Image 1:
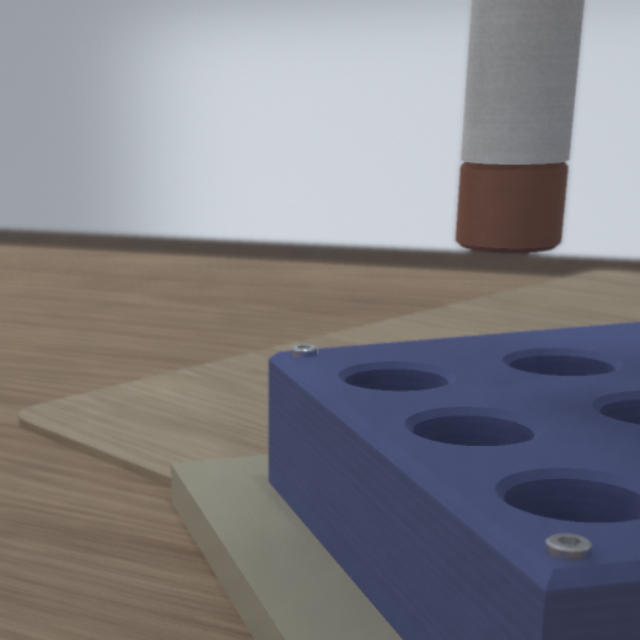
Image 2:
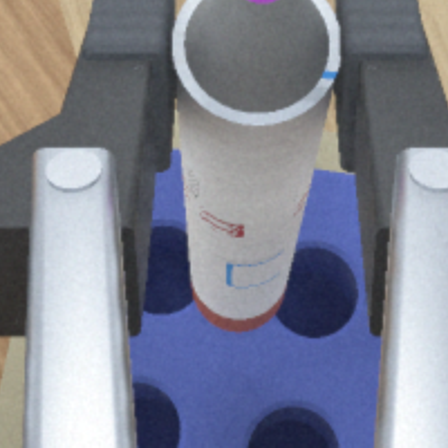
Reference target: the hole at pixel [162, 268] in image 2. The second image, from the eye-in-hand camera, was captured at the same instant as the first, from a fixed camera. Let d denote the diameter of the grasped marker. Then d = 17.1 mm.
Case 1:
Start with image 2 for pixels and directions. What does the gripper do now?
Shift the grasped marker 15.7 mm to the left and 7.7 mm toward the top of the picture. Then slide it straight in.
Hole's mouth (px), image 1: [396, 375]
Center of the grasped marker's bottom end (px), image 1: [507, 246]
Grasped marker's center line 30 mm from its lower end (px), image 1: [522, 61]
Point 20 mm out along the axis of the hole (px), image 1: [399, 263]
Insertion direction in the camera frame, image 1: [0.06, 0.95, 0.30]
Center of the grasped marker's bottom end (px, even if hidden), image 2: [238, 285]
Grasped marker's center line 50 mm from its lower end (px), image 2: [243, 218]
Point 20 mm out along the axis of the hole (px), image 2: [155, 246]
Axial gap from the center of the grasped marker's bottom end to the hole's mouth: 22.5 mm
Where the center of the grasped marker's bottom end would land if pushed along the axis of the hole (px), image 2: [239, 307]
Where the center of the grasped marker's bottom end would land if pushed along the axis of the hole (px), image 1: [499, 375]

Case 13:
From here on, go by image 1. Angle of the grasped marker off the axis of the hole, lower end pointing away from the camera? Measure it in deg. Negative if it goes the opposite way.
-1
